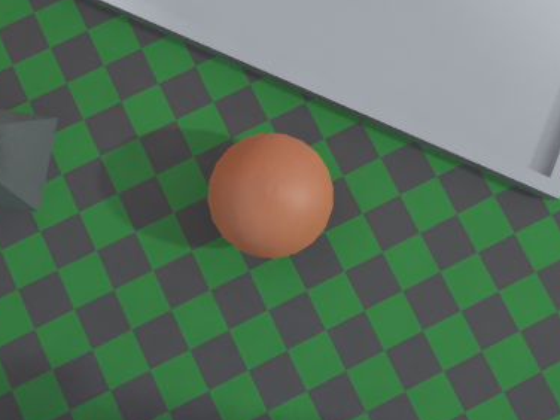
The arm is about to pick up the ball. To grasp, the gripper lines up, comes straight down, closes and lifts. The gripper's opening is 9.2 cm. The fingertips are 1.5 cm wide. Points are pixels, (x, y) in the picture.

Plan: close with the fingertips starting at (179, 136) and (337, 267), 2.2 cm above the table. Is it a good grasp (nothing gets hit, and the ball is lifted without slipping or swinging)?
Yes.
